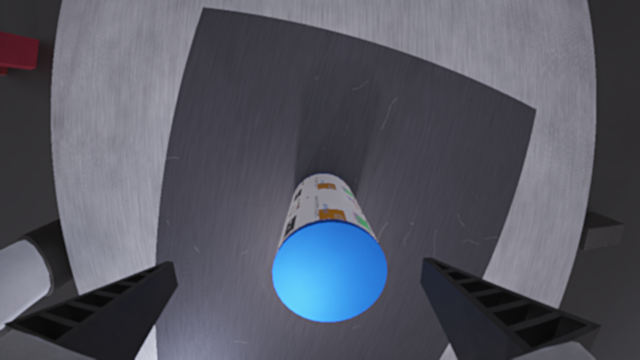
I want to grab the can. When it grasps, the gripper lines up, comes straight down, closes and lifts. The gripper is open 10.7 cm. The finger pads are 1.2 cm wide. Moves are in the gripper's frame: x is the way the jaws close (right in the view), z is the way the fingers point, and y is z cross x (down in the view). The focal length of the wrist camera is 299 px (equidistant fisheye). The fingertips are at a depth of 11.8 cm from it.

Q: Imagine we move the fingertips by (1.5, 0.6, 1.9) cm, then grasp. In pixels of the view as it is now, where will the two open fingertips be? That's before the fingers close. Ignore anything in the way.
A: (219, 268) and (434, 261)

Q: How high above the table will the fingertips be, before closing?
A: 12.8 cm

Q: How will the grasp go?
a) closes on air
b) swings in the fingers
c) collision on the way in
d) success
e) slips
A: d
